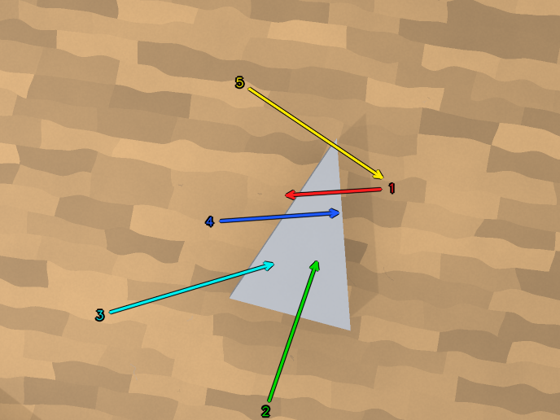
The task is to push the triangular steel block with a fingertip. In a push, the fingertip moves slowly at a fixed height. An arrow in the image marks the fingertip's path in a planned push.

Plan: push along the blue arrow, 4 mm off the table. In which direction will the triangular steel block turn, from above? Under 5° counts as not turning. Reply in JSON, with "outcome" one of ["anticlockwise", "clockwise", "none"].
{"outcome": "clockwise"}
